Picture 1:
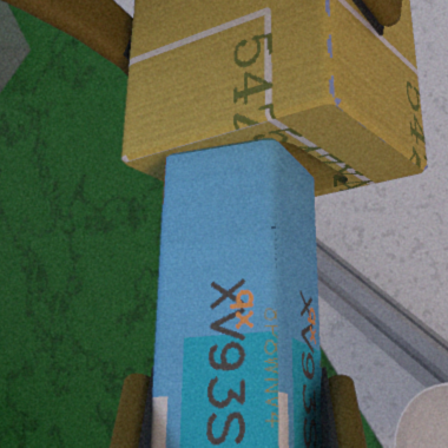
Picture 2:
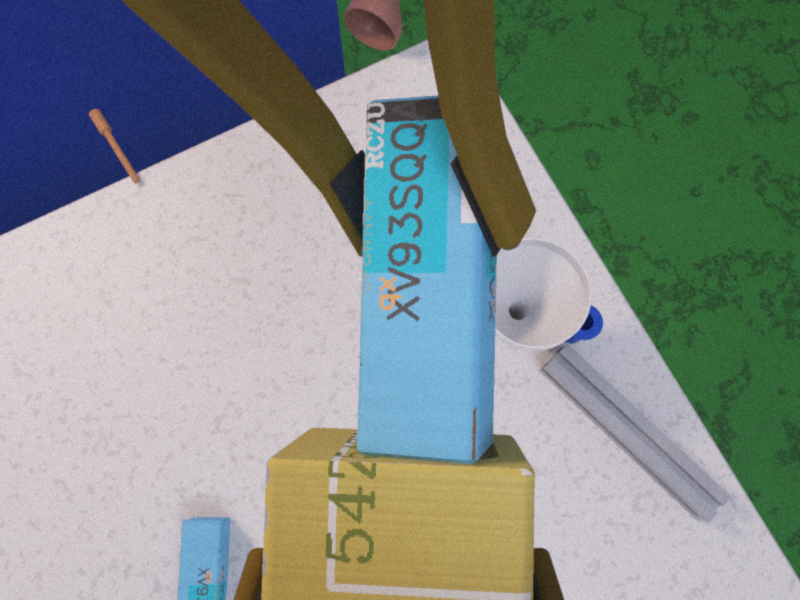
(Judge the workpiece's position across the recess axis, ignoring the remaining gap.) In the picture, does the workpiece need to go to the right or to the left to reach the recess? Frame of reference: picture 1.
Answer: It needs to go to the right.
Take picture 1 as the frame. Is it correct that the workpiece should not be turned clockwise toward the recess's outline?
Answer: Yes
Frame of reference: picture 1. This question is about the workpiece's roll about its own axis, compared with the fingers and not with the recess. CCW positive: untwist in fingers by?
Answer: -23.8°
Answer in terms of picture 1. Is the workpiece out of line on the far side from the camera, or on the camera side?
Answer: On the camera side, 6 mm.
